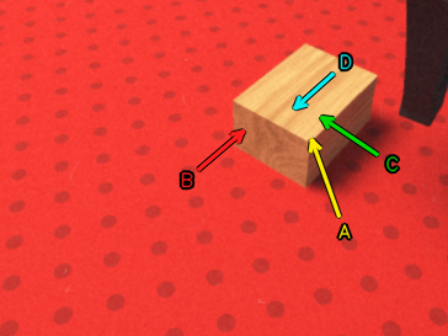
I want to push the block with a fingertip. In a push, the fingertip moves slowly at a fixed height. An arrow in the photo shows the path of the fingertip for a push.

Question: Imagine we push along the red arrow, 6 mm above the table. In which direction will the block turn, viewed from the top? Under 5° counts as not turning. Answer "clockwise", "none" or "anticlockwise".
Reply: clockwise
